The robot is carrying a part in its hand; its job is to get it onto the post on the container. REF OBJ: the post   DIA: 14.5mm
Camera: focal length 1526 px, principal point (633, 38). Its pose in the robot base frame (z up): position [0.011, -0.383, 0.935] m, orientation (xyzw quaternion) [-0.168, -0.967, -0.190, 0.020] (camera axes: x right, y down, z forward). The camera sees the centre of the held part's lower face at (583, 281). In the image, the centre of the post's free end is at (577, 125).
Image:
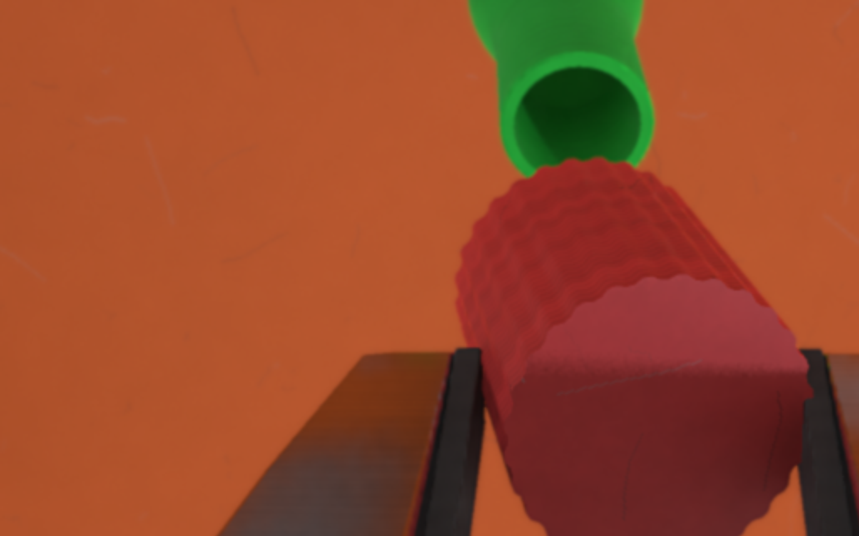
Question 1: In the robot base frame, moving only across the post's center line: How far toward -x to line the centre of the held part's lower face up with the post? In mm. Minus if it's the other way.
1.2

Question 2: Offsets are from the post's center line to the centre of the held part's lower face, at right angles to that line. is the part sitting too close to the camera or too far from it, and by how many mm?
too close to the camera, 1.0 mm

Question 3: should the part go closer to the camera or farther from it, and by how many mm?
farther from the camera, 1.0 mm

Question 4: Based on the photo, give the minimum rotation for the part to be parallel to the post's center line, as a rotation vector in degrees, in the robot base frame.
[-5, 10, 0]

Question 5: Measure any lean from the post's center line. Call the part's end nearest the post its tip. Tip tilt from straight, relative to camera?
6.7° away from the camera.

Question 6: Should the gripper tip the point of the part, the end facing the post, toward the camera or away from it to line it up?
Toward the camera

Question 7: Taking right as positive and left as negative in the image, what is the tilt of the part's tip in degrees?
-8.7°

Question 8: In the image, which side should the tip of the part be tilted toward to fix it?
Right

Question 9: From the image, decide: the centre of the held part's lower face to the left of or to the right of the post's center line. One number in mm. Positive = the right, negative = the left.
-1.5

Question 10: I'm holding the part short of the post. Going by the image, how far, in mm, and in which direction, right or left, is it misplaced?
1.5 mm, left

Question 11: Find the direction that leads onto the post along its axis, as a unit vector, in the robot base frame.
[0.00, 0.00, -1.00]

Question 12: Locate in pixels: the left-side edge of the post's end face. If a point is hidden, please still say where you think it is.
(500, 137)

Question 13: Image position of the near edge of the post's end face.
(566, 54)

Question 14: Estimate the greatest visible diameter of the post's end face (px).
156 px

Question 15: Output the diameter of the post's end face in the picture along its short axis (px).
141 px

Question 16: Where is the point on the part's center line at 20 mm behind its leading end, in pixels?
(649, 402)

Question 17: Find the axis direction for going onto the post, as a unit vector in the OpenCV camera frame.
[-0.10, -0.36, 0.93]

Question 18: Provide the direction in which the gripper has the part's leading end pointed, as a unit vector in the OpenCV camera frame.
[-0.24, -0.23, 0.95]

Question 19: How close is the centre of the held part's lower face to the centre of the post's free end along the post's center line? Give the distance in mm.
29.8 mm

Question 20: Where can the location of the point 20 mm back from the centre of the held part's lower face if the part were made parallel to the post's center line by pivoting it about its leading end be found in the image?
(606, 444)

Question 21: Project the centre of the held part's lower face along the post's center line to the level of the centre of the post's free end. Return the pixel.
(560, 117)
